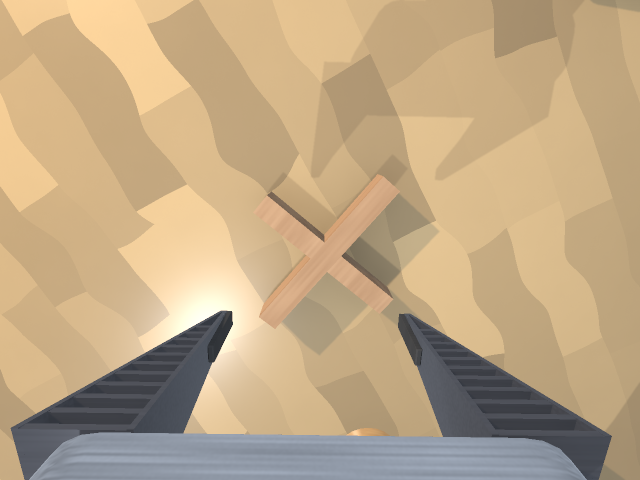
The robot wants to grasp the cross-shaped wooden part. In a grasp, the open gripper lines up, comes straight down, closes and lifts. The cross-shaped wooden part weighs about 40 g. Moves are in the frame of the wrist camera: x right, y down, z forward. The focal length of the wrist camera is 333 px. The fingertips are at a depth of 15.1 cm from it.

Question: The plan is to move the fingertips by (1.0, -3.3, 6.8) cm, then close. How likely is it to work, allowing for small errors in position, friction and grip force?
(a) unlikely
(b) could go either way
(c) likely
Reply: b

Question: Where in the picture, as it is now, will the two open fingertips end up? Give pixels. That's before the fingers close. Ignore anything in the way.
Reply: (275, 242) and (389, 245)

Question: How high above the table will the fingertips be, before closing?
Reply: 1.9 cm
